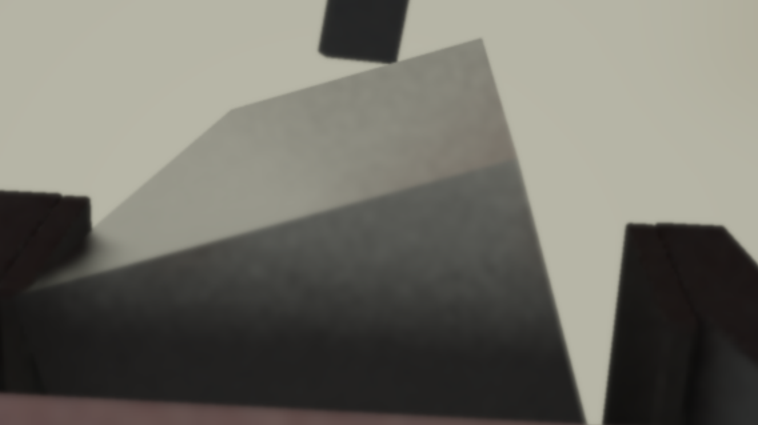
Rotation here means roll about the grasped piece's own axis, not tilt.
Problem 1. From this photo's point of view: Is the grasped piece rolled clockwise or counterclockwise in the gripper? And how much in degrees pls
19° counterclockwise

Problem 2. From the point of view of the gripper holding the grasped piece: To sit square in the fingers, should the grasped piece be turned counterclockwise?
no

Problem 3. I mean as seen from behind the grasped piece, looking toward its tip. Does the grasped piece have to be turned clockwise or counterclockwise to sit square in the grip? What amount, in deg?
19° clockwise

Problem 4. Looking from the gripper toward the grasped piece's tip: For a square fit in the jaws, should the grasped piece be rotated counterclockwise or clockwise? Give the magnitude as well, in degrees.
19° clockwise
